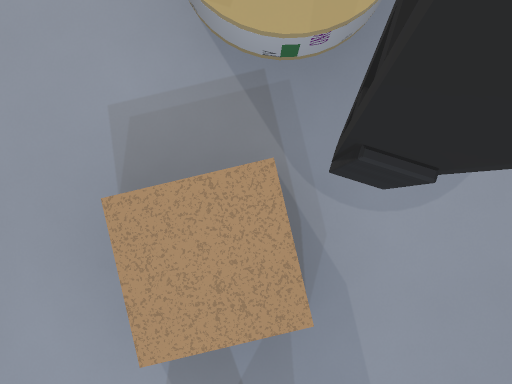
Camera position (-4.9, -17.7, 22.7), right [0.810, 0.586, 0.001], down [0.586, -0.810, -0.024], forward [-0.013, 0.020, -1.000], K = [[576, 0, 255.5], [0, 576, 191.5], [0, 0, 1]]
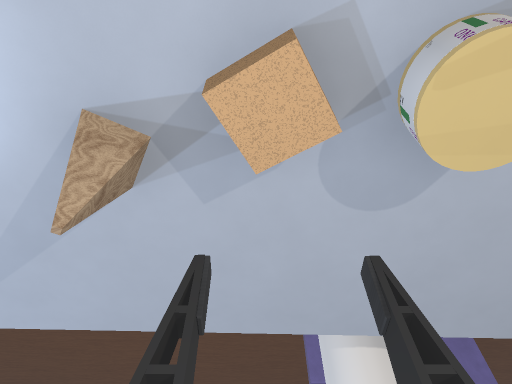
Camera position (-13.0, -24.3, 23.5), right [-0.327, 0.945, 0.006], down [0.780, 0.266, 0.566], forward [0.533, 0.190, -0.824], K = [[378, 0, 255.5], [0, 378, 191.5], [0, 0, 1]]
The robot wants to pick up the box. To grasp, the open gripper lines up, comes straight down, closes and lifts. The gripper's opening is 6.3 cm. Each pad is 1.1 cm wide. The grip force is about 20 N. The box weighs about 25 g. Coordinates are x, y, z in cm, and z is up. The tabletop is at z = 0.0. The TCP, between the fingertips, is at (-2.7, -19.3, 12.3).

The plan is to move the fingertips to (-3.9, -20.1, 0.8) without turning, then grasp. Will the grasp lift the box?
No

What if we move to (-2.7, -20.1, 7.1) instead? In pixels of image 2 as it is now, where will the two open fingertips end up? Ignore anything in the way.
(204, 189) and (324, 189)

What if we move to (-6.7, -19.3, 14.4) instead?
(238, 225) and (438, 225)

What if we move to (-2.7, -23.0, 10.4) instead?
(132, 212) and (276, 213)

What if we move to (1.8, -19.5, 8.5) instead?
(192, 269) and (305, 270)

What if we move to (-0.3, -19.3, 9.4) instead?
(203, 255) and (326, 256)

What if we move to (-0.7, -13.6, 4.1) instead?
(299, 215) and (395, 215)
